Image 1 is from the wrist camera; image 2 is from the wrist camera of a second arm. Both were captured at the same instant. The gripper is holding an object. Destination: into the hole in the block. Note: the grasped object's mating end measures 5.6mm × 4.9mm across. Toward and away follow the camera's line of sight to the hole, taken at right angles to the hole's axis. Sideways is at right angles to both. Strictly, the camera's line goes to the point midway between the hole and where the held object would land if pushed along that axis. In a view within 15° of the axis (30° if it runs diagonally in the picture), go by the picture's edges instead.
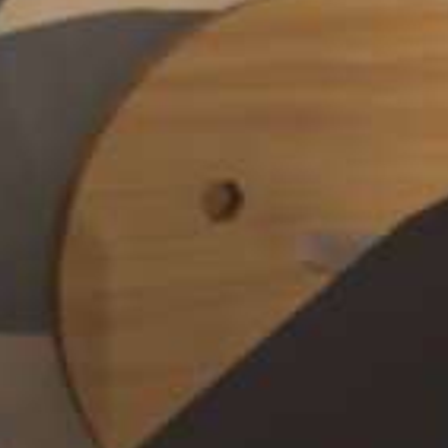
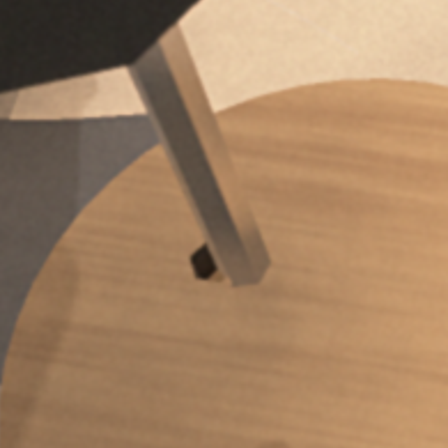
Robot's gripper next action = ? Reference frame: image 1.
Swing the object's back end 3.0 degrees down in the image, pivoting on its leading end. Roll it 18.7 degrees clockwise, as seen from its back end. Move the object 2.3 mm up in the image and 9.5 mm closer to the camera. Then push it straight in.
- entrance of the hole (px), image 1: (222, 201)
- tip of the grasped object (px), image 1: (315, 249)
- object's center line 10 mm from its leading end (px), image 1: (344, 254)
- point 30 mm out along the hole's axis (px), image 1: (297, 223)
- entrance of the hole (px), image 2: (213, 261)
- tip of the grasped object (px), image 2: (245, 267)
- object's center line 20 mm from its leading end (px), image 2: (201, 161)
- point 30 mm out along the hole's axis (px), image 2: (135, 119)
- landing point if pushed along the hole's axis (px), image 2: (269, 314)
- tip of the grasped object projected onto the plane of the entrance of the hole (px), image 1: (285, 240)
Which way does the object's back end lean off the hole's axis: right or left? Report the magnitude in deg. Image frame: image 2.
2.3 degrees right
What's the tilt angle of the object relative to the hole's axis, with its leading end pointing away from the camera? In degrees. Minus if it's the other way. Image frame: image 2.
-1.8
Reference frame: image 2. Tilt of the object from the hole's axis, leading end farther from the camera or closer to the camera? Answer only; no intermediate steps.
closer
